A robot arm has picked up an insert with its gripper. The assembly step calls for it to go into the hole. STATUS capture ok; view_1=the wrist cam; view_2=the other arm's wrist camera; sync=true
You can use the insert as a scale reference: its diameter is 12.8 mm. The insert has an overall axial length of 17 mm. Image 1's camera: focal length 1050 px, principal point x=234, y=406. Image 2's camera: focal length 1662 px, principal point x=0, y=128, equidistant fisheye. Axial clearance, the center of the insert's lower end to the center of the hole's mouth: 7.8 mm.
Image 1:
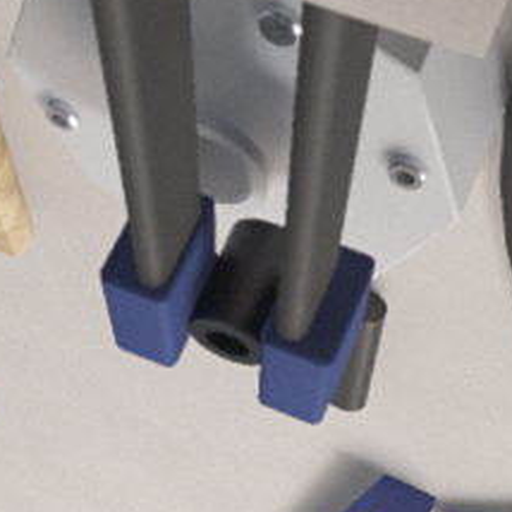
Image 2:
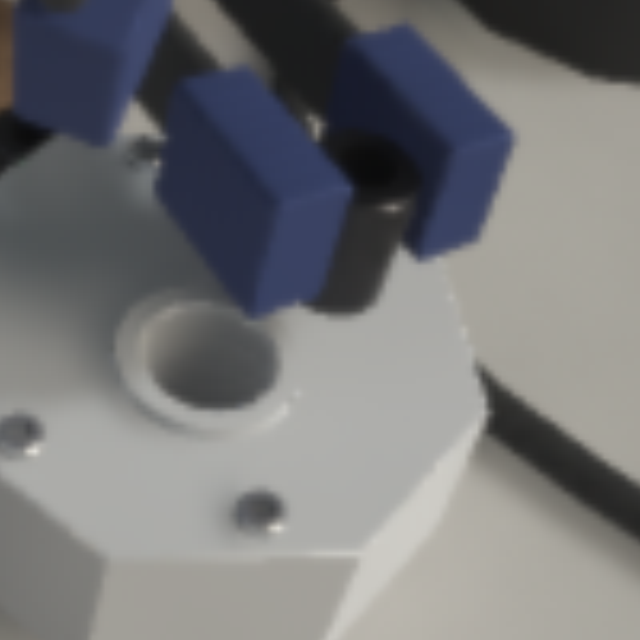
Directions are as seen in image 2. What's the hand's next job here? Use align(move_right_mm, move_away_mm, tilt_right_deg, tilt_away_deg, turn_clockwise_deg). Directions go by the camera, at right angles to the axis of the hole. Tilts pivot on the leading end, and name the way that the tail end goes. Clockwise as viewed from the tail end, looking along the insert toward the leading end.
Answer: align(-10.7, -9.8, -1, 0, 0)
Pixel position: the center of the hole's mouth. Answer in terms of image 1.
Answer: x=202, y=169
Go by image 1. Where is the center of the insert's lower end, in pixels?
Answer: x=271, y=244
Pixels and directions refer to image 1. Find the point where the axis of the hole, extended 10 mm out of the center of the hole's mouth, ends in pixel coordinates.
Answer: x=175, y=222
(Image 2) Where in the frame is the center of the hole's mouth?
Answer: x=209, y=354
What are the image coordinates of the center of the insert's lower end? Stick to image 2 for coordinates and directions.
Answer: x=328, y=274
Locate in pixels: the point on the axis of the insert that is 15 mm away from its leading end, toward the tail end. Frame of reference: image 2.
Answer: x=361, y=180
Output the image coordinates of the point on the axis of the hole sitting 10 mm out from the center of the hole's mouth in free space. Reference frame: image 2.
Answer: x=224, y=295
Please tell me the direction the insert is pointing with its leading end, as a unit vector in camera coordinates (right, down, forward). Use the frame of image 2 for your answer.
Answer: [-0.10, 0.74, 0.67]
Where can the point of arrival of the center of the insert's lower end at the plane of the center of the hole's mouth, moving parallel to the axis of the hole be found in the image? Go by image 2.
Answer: x=314, y=320
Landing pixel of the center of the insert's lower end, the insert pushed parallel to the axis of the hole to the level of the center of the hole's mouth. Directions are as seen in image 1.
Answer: x=291, y=202
